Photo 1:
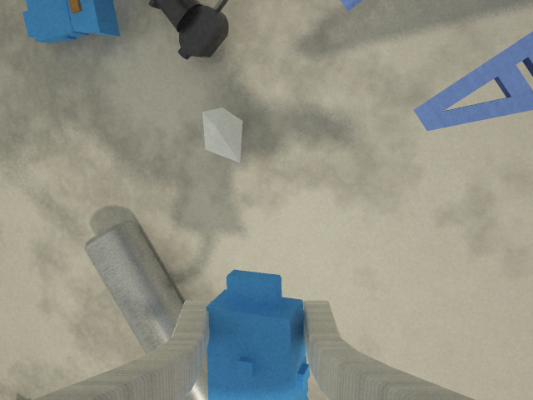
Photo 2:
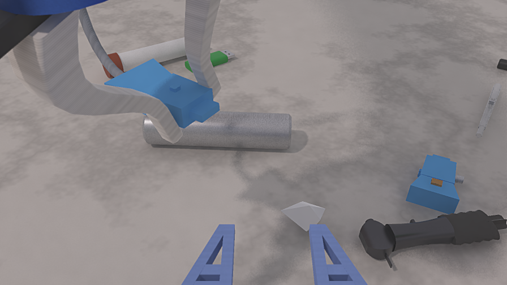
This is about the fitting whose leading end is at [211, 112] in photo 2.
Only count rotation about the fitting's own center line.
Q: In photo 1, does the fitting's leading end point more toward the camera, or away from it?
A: toward

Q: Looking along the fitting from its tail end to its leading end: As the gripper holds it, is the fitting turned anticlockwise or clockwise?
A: anticlockwise

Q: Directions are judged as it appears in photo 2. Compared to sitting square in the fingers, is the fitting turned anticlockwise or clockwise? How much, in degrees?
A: clockwise, 22°

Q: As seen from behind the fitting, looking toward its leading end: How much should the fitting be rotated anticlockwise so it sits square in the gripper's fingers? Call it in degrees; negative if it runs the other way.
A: -22
